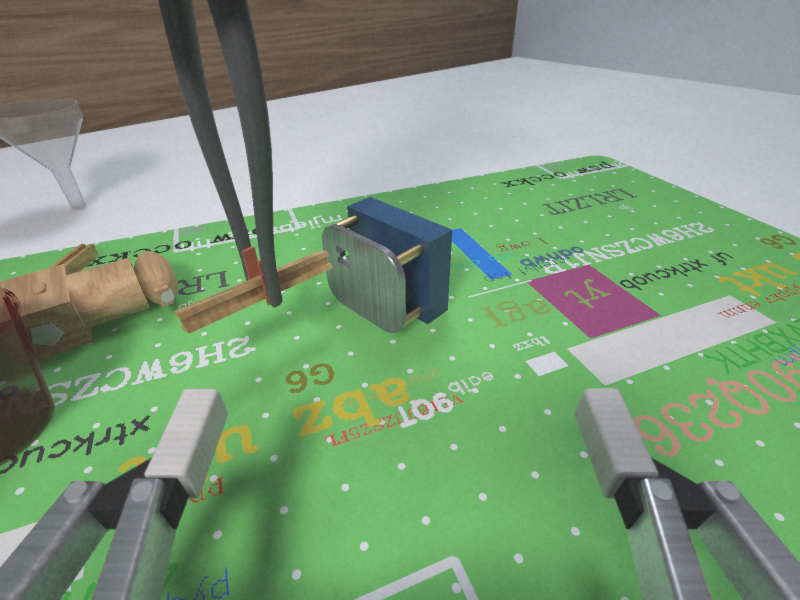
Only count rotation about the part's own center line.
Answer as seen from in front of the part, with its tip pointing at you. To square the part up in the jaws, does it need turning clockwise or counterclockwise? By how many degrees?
22° counterclockwise

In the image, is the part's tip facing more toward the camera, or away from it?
Away

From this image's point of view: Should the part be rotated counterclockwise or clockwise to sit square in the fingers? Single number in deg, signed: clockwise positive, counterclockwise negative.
+22

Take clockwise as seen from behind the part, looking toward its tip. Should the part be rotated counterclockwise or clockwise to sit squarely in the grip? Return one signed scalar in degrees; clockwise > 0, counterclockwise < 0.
+22

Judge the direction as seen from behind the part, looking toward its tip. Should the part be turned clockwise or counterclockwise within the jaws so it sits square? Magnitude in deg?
22° clockwise
